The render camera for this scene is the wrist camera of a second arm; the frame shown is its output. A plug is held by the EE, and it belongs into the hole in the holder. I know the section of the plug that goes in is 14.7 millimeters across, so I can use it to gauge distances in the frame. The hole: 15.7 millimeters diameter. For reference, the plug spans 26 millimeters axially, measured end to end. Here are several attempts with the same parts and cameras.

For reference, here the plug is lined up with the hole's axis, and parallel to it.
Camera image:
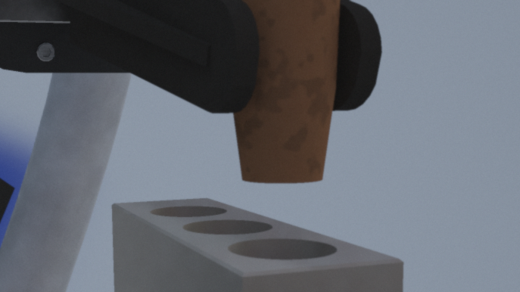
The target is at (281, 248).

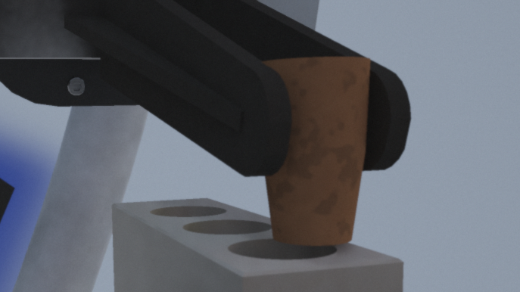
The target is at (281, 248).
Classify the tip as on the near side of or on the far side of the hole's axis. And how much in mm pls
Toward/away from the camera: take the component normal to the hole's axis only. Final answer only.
Far side, 2.6 mm

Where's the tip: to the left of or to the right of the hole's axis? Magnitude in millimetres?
Right, 4.3 mm

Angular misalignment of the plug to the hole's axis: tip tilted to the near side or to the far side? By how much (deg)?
0 degrees
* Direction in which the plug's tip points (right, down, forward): [0.02, 0.99, 0.13]

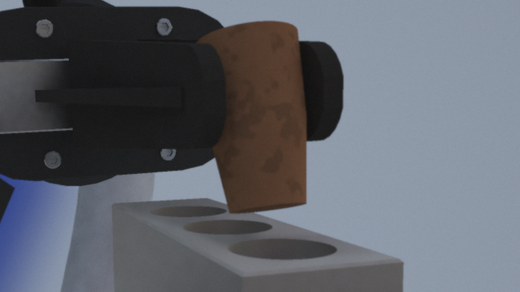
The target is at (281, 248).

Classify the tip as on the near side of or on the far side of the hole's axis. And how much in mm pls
Far side, 1.9 mm

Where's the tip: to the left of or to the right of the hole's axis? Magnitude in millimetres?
Left, 2.0 mm

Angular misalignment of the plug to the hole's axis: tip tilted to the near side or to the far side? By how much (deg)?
Near side, 12 degrees
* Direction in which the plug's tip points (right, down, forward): [0.11, 0.99, -0.09]

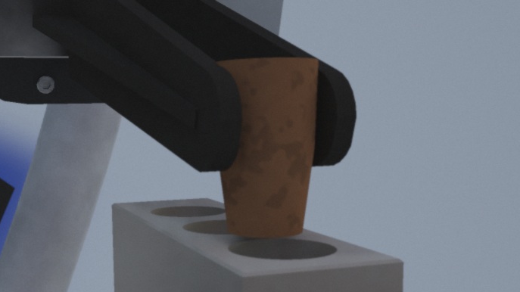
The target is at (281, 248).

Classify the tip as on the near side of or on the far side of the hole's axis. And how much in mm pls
Far side, 6.0 mm

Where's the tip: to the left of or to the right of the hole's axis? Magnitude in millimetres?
Left, 2.5 mm

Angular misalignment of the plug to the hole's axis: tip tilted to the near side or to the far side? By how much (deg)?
0 degrees
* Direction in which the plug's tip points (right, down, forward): [0.02, 0.99, 0.13]

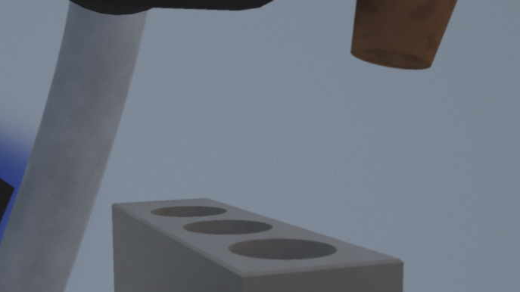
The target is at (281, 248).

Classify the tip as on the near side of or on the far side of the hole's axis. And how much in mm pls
Far side, 6.6 mm

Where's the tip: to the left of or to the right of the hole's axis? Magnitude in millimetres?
Right, 14.9 mm

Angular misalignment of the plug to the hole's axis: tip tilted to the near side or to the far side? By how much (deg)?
Near side, 8 degrees
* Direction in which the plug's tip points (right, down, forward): [-0.23, 0.97, 0.05]

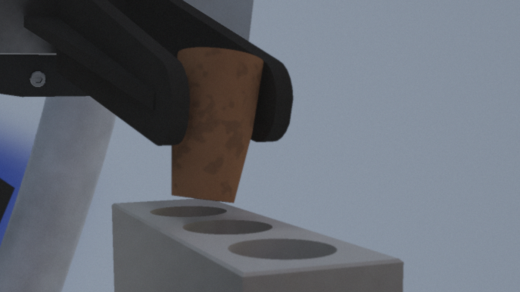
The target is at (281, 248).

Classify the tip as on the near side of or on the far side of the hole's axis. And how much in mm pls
Far side, 24.0 mm

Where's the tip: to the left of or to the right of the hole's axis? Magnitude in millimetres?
Left, 12.7 mm

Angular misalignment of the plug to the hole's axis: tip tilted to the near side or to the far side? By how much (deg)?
Near side, 8 degrees
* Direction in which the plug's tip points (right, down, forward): [-0.12, 0.99, 0.00]

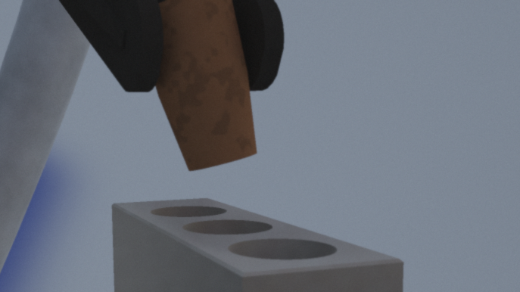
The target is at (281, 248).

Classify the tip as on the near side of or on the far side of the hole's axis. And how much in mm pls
Far side, 11.8 mm

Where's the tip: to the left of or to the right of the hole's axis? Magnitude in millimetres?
Left, 8.9 mm
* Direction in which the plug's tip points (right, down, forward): [0.26, 0.96, 0.10]

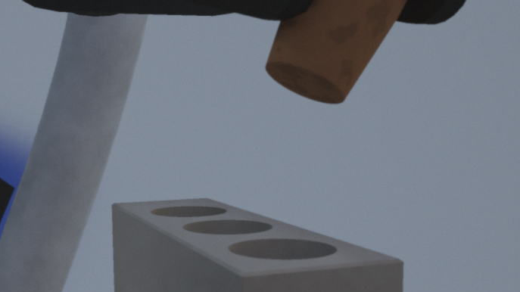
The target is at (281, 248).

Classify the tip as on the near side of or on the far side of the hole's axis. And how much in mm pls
Near side, 5.4 mm

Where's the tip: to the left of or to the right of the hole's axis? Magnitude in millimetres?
Right, 3.0 mm

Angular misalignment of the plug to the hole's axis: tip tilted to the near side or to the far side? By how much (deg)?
Near side, 17 degrees
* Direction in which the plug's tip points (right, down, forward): [-0.44, 0.90, -0.06]
